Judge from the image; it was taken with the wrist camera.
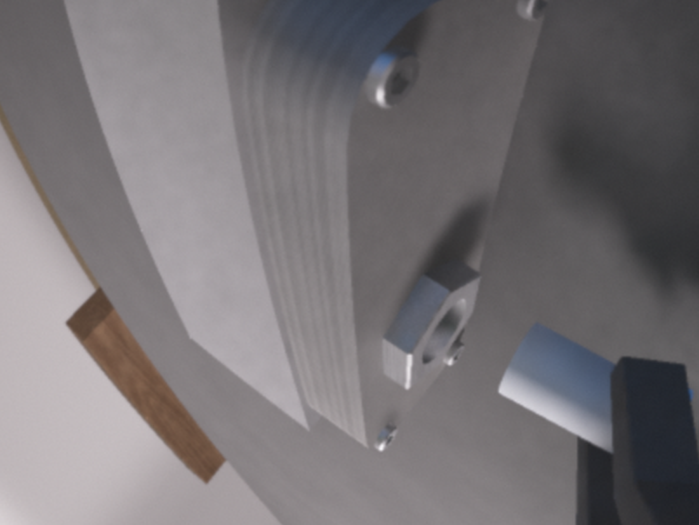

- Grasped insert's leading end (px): (518, 357)
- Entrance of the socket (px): (444, 331)
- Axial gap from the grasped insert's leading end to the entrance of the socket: 14 mm
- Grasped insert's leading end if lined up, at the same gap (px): (512, 375)
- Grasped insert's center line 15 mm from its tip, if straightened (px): (598, 408)
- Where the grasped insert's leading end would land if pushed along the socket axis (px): (447, 311)
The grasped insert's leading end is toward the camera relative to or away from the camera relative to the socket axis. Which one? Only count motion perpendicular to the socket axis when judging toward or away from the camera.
Toward
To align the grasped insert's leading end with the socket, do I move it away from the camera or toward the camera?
Away
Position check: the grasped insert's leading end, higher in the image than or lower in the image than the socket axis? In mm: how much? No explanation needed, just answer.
Higher, 3 mm
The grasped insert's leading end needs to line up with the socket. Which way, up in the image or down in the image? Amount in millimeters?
Down, 3 mm
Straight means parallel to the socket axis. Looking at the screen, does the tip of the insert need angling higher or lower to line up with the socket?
Higher
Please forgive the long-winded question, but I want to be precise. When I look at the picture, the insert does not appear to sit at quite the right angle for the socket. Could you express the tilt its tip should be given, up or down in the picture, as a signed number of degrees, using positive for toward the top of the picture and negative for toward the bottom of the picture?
+4°
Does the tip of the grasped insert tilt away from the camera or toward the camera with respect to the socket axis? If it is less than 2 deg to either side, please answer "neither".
neither
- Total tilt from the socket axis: 4 deg
